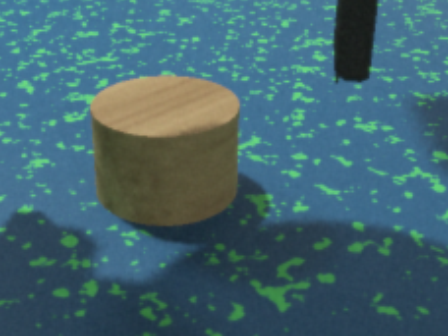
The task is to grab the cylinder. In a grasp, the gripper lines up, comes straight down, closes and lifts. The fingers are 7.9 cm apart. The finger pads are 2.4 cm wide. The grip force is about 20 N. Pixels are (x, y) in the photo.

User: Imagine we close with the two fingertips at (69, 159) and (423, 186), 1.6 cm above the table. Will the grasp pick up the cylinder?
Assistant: No.
